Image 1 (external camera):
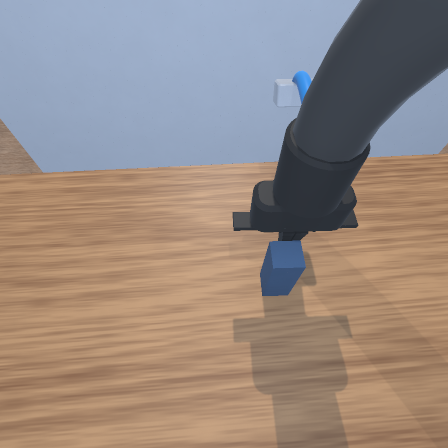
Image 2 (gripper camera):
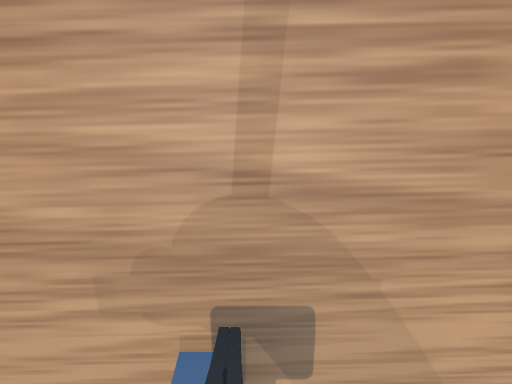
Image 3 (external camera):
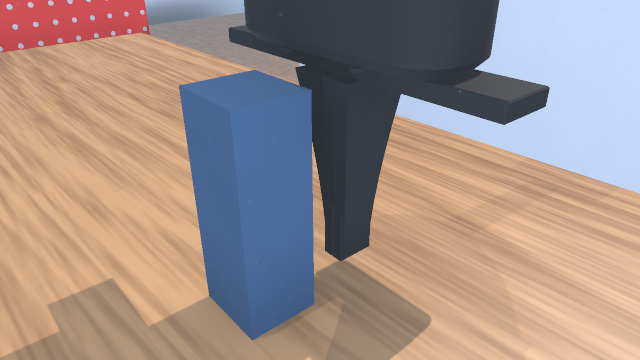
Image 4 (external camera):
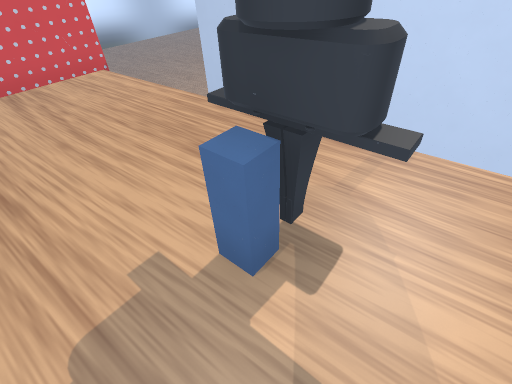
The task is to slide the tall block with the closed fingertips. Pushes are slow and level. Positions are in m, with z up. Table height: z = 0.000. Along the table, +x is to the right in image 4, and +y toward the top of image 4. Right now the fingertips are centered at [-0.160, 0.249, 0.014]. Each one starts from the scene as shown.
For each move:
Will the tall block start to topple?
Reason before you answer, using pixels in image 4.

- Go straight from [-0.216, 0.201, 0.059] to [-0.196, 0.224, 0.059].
Center of mass: [245, 205]
Path: [195, 219] to [235, 189]
The push is 0.059 m up, and the edge of the base is 0.015 m past the center of mass.
Tipping takes table friction over about 0.3, and most tables have more.
Answer: Yes.

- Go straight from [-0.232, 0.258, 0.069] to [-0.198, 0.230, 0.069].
Center of mass: [245, 205]
Path: [181, 147] to [231, 170]
The push is 0.069 m up, and the edge of the base is 0.016 m past the center of mass.
Tipping takes table friction over about 0.2, and most tables have more.
Answer: Yes.
